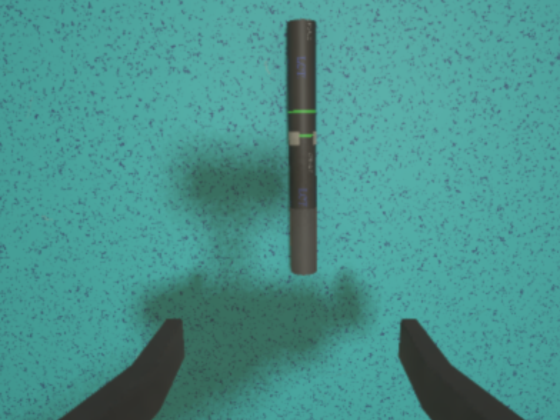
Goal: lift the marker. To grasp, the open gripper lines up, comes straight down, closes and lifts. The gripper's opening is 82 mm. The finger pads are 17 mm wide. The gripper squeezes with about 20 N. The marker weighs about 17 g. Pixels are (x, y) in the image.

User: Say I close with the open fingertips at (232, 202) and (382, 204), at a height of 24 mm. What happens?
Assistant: The fingers miss it, and close on air.
